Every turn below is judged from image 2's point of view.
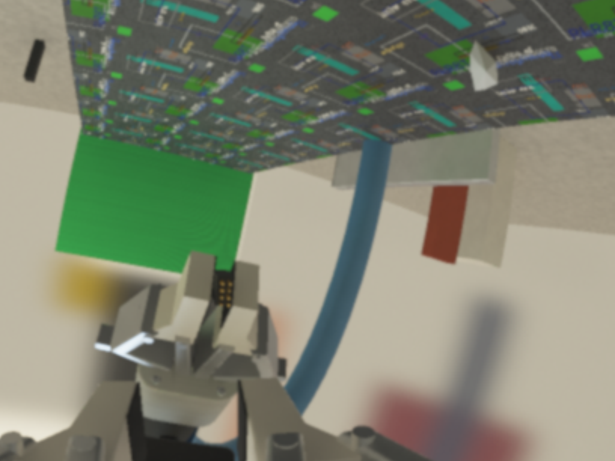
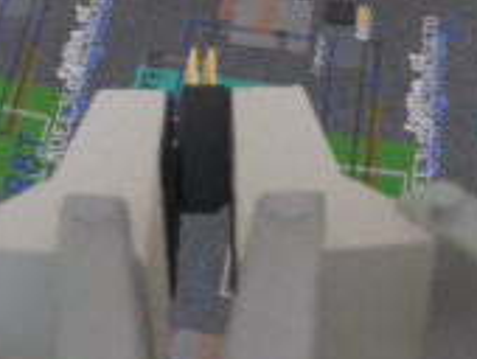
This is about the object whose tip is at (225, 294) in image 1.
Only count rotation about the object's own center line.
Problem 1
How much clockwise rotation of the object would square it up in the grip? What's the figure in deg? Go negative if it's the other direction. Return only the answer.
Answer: -9
